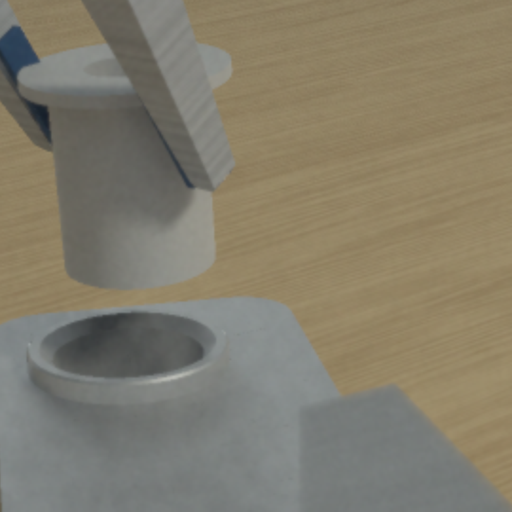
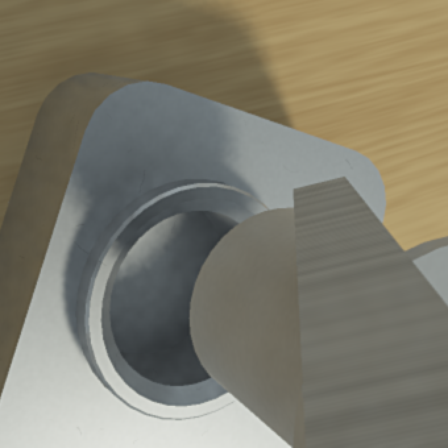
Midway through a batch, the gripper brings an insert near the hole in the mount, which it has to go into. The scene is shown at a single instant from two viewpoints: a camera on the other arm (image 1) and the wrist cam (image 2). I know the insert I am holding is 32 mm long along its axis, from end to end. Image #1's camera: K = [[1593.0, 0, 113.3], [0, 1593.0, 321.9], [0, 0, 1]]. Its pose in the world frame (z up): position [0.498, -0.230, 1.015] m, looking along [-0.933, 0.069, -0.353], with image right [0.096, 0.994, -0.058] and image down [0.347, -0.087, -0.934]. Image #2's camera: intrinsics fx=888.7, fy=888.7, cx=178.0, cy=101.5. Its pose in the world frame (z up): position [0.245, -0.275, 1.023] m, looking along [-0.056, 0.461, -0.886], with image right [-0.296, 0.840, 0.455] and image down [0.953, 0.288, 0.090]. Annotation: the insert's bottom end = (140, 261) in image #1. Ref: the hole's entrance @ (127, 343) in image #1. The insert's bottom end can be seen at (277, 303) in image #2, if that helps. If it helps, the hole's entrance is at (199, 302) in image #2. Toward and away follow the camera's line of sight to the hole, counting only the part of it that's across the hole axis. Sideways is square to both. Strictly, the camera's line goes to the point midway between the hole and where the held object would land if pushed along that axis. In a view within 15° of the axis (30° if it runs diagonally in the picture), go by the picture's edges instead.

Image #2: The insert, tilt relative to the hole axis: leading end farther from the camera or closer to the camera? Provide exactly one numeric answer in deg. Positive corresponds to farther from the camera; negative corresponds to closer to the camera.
1
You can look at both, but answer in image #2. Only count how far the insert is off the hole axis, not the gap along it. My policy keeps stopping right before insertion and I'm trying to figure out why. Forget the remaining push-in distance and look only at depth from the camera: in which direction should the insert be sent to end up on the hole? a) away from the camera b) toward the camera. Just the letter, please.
b
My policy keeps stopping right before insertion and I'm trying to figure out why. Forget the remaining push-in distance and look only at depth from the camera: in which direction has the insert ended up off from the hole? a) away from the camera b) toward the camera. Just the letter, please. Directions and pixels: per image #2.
a
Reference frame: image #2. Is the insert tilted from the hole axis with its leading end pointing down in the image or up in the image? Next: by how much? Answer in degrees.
up, 3 degrees
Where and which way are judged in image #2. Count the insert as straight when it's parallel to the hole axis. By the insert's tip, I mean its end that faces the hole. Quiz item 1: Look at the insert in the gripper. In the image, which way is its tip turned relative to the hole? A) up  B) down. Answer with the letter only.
A
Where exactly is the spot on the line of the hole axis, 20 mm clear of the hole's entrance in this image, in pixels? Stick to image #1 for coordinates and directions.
(120, 223)
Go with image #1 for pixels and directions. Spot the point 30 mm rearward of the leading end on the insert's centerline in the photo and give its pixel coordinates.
(124, 76)
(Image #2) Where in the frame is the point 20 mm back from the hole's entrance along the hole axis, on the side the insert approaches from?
(283, 353)
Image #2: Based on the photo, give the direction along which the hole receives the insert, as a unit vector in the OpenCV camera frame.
[-0.46, -0.09, 0.89]
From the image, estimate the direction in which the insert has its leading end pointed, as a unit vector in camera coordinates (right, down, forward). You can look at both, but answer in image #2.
[-0.42, -0.12, 0.90]
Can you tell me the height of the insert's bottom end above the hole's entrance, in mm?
12.2 mm
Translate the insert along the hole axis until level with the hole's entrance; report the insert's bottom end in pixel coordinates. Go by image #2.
(227, 277)
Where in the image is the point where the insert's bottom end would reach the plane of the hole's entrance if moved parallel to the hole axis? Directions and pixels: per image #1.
(144, 332)
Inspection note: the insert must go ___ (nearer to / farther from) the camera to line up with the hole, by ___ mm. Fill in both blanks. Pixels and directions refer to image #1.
Nearer to, 4.5 mm
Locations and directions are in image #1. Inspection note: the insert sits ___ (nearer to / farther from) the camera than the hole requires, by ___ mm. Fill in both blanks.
Farther from, 4.5 mm
